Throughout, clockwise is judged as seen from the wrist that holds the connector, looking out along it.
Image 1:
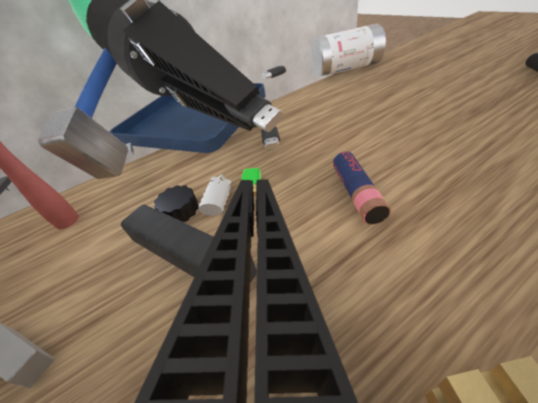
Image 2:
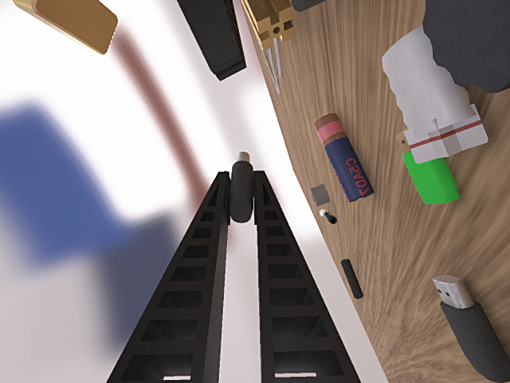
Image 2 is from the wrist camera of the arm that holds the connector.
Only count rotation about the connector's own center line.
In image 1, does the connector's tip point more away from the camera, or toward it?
toward
